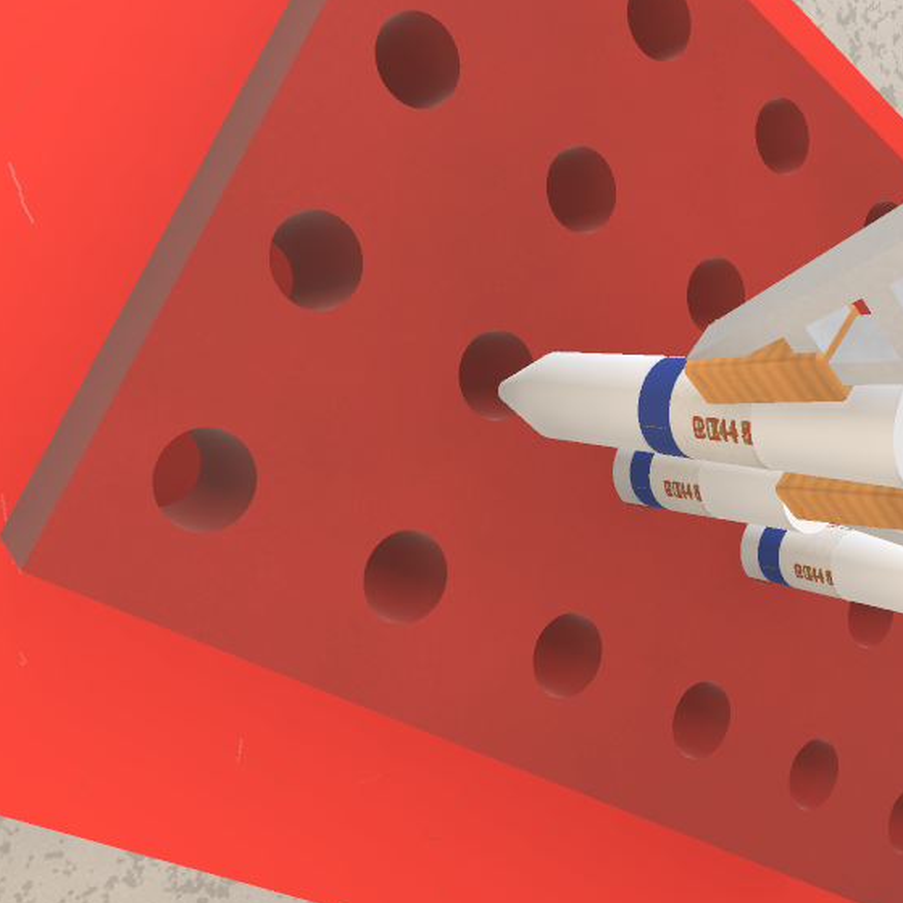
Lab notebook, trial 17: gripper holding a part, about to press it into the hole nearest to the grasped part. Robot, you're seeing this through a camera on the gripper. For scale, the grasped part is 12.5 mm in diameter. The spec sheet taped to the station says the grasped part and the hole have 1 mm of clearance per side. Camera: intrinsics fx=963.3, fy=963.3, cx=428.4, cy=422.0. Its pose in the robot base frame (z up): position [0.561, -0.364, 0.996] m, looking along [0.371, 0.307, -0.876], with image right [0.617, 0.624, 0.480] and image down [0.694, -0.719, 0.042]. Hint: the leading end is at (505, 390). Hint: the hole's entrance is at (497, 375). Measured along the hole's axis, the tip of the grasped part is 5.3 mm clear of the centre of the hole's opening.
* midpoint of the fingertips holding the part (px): (756, 422)
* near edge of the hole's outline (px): (458, 374)
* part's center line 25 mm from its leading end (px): (628, 401)
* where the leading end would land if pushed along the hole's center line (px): (487, 390)
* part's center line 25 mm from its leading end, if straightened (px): (610, 393)
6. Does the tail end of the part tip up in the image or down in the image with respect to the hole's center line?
down
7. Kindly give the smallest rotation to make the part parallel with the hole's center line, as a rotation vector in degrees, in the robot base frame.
[3, -7, 0]
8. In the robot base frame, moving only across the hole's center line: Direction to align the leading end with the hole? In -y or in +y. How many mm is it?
+y, 3.1 mm
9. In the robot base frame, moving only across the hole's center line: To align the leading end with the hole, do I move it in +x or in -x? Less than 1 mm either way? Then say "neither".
neither
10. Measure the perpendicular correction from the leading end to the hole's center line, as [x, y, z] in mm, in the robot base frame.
[-0.3, 3.1, 0.0]
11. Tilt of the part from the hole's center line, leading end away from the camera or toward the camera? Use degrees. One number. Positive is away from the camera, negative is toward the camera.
-8
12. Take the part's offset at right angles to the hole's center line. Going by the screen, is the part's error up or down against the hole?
The error is down on the screen.
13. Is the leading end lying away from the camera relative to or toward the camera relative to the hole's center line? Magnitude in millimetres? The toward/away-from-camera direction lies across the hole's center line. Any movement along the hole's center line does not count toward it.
toward, 2.0 mm
